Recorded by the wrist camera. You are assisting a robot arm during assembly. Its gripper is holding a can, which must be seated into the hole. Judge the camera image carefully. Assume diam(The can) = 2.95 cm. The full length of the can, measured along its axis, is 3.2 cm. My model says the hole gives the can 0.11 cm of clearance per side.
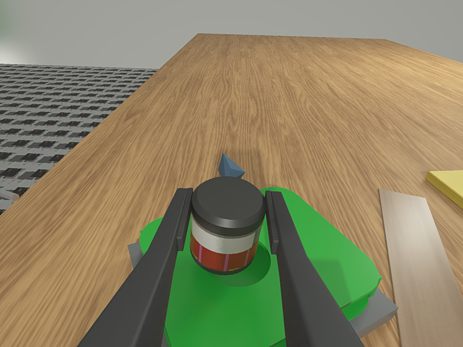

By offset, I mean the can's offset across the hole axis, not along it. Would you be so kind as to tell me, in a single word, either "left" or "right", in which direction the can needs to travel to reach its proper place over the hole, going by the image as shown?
right

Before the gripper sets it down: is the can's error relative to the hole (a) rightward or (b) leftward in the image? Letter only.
b

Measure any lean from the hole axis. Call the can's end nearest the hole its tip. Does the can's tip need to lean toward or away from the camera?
It needs to lean toward the camera.

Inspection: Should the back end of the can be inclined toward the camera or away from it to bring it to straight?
The back end should be inclined 3° away from the camera.

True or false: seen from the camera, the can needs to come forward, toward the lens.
False

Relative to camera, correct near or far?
Far

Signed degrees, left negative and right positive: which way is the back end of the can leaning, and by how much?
+5°
